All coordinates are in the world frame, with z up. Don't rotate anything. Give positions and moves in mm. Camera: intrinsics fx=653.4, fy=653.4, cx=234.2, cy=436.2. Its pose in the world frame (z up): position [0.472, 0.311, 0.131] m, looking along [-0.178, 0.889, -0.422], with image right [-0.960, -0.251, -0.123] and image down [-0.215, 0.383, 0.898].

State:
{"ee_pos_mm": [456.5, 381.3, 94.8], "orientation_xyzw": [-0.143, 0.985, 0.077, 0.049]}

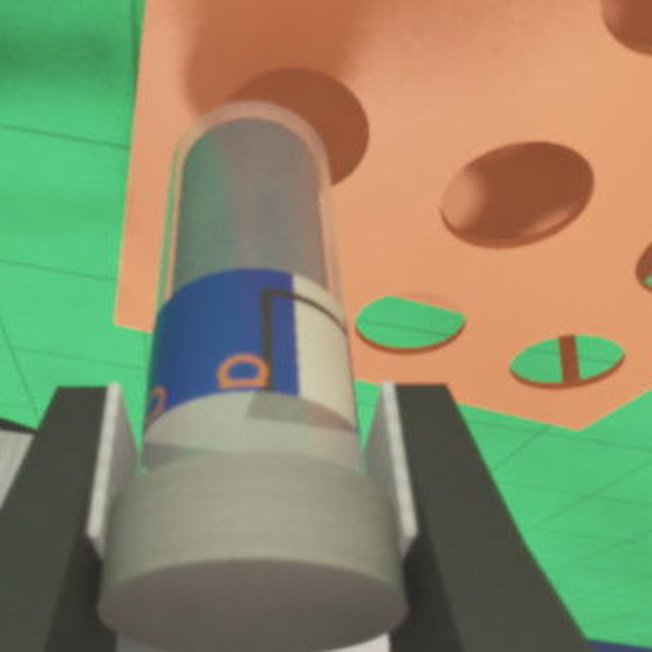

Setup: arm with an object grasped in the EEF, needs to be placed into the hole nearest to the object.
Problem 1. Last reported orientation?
[-0.143, 0.985, 0.077, 0.049]
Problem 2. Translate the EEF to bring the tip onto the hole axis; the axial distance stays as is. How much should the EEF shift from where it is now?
[-7.0, 1.8, 0.0]
